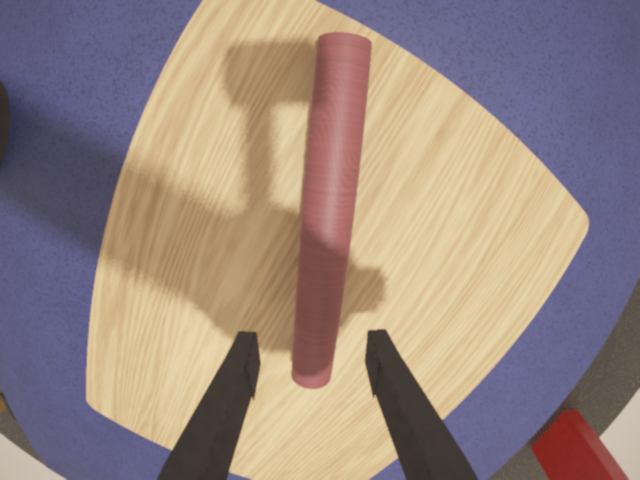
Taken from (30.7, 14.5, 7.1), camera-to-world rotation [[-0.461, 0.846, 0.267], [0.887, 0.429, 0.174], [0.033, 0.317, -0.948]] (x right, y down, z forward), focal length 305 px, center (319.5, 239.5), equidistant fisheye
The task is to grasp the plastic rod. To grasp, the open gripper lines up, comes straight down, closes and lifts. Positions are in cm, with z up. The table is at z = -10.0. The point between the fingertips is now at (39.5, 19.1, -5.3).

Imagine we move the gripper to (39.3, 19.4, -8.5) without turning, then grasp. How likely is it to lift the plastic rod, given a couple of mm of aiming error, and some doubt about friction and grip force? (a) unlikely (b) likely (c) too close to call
c

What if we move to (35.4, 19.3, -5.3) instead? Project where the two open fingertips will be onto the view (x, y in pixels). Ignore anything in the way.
(297, 285) and (414, 282)
